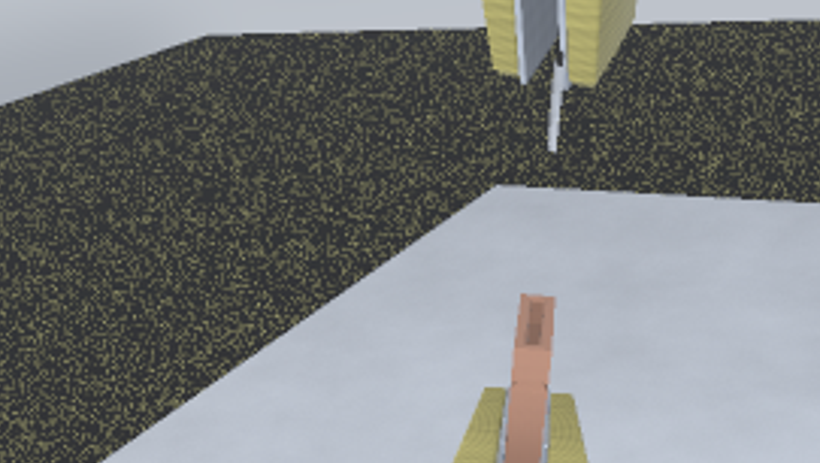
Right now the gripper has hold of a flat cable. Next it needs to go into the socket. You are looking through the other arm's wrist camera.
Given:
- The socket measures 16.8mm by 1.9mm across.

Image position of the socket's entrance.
(535, 320)

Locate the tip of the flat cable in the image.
(551, 144)

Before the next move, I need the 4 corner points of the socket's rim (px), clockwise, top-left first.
(531, 298), (543, 299), (540, 344), (526, 343)

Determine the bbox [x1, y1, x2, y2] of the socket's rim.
[526, 298, 543, 344]

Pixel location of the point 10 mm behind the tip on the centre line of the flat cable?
(559, 62)

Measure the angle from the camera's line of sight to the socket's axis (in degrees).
68°

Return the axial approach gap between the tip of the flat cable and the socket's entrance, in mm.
23.9 mm

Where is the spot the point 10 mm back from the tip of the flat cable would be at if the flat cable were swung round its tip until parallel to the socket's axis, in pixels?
(559, 63)

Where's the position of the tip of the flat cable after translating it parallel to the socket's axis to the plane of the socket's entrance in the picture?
(535, 311)

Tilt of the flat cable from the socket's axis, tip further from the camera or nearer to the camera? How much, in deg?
Nearer, 6°

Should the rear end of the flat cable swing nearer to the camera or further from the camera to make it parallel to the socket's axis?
Nearer

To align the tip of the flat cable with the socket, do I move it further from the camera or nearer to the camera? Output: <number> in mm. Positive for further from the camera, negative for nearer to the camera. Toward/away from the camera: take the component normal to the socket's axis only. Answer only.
-3.6

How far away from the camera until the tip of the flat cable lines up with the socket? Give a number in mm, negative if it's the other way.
-3.6

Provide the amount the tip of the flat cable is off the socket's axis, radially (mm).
3.6 mm
